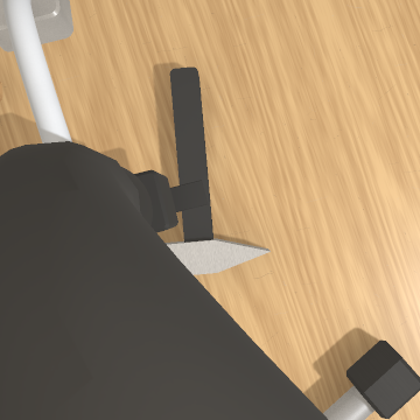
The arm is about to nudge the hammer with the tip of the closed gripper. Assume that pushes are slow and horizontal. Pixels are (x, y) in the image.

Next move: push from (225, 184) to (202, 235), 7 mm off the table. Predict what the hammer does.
It slides, and turns counterclockwise by about 20° (seen from above).
